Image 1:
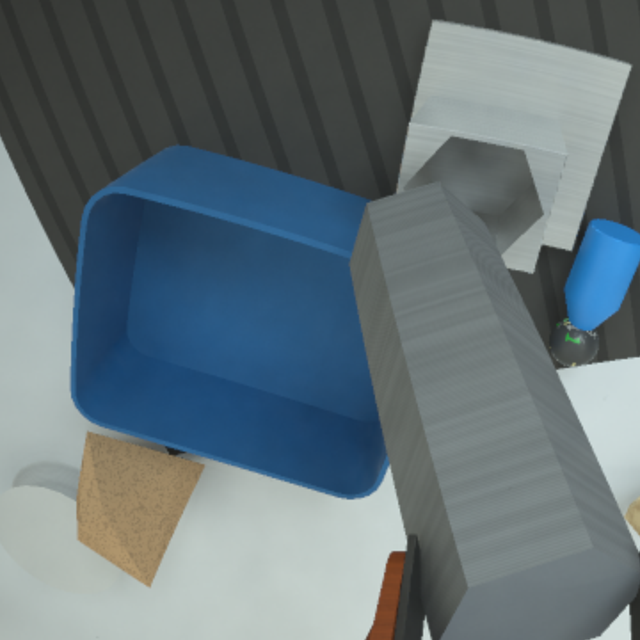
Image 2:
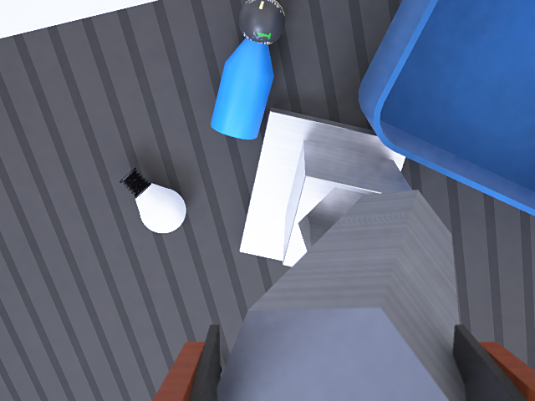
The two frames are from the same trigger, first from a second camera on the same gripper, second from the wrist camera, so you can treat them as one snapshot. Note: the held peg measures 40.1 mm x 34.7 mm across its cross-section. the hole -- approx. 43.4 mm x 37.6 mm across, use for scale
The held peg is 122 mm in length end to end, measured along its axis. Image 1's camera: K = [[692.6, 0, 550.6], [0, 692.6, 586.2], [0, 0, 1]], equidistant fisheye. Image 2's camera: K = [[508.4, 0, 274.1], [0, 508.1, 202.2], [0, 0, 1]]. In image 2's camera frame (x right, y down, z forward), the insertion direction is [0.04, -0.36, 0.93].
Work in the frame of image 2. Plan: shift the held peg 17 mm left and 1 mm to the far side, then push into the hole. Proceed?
No. Swing the held peg's back end 11° right and 16° to the far side, pivoting on its tip. Roll it 23° clockwise, as seen from its back end. Then make that move, and slide it straight in.
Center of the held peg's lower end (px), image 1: (416, 242)
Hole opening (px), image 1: (473, 199)
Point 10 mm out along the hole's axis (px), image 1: (472, 209)
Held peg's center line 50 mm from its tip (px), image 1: (452, 348)
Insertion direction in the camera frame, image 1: [-0.04, -0.75, 0.66]
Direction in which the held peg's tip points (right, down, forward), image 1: [-0.30, -0.84, 0.46]
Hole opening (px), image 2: (348, 234)
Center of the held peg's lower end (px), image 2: (395, 237)
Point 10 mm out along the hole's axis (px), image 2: (351, 244)
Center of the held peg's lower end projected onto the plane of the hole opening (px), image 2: (387, 219)
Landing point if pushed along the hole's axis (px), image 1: (423, 222)

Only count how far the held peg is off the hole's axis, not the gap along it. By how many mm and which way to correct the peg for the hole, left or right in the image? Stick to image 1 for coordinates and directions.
13 mm right

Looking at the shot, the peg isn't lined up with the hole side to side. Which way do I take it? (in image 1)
Right
